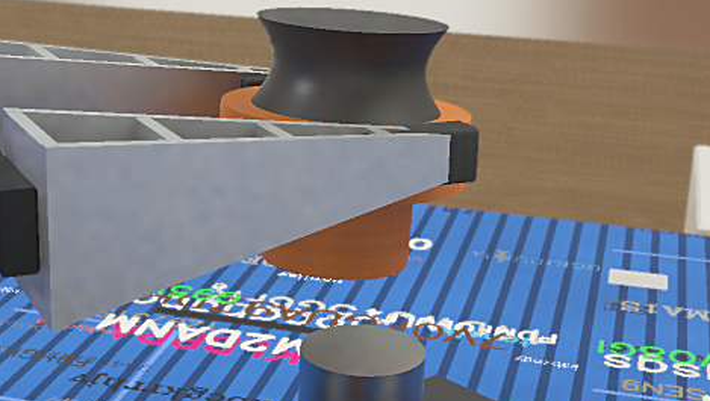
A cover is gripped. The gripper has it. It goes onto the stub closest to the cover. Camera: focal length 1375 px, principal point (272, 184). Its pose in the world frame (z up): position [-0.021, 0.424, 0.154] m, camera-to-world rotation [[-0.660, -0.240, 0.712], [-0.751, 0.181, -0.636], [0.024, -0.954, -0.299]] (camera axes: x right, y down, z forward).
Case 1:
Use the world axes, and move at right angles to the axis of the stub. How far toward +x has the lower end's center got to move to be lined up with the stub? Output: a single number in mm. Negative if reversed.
-13
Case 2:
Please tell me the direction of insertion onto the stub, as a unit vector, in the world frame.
[0.00, 0.00, -1.00]
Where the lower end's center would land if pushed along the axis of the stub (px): (331, 322)
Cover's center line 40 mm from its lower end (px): (349, 62)
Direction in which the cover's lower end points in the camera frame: [-0.07, 0.97, 0.23]
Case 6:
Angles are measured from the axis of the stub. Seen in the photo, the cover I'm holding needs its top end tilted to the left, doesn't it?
Yes
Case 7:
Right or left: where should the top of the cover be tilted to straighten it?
left
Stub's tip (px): (362, 349)
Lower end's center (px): (333, 258)
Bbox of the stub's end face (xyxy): [300, 324, 425, 376]
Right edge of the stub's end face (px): (425, 352)
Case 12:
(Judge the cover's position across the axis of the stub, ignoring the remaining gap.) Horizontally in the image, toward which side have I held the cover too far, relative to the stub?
The left.
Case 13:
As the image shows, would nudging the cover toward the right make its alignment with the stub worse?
No
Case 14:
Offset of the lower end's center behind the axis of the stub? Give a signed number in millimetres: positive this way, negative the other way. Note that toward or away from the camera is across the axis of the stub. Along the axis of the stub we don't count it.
13
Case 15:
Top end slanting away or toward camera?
away
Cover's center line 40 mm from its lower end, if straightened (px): (341, 64)
